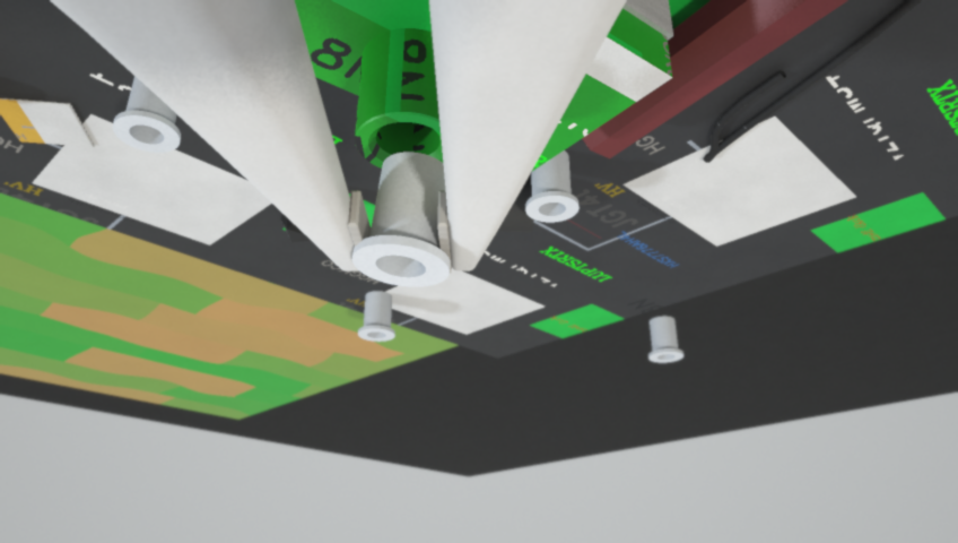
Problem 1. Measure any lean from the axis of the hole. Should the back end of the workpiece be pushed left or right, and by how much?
Right, 6°
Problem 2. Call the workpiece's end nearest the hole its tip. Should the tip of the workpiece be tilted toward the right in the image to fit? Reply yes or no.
no
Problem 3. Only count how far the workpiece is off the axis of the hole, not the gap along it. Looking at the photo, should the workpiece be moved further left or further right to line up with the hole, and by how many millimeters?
Further left, 2.2 mm
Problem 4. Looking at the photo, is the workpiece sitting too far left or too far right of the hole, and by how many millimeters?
Too far right, 2.2 mm
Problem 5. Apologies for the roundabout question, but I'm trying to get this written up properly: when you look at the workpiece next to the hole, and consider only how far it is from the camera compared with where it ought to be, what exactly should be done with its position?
Move it farther from the camera
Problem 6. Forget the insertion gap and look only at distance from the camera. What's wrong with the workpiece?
Too close to the camera.
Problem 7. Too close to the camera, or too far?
Too close.
